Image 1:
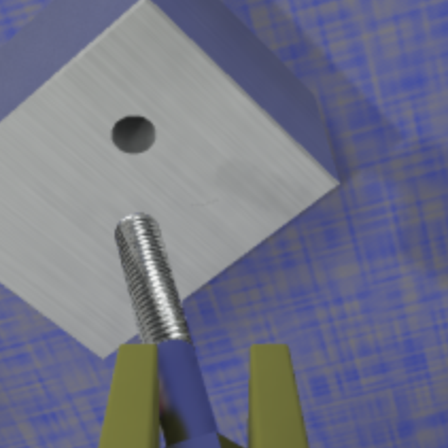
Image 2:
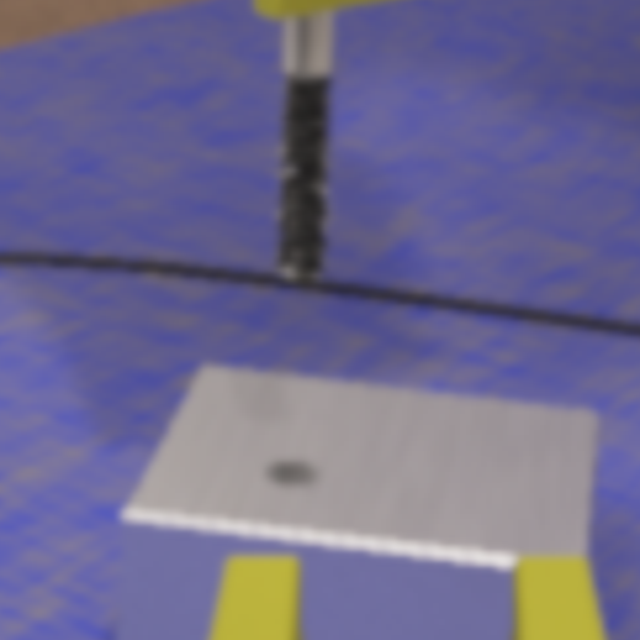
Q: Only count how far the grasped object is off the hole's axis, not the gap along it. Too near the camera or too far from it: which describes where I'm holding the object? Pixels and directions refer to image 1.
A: Too near the camera.
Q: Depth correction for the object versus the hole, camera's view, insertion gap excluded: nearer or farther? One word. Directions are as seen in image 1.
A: farther
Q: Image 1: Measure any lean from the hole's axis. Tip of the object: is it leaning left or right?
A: Left.
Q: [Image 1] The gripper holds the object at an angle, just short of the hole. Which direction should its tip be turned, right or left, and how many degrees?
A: Right, 9 degrees
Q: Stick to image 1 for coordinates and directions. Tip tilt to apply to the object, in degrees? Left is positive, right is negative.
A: -9°
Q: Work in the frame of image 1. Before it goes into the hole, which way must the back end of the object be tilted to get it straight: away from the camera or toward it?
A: The back end must be tilted 5° toward the camera.
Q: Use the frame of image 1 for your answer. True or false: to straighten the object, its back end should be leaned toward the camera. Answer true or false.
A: true
